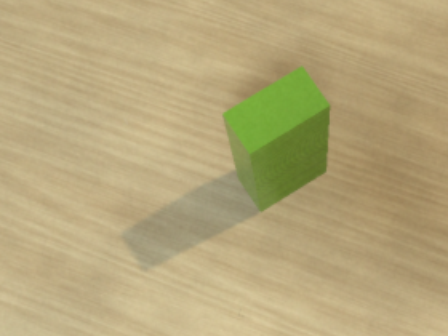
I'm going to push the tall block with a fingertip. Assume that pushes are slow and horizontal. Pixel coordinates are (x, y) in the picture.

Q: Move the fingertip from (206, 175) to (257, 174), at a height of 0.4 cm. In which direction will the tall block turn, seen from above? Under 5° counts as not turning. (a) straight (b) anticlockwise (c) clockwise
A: a
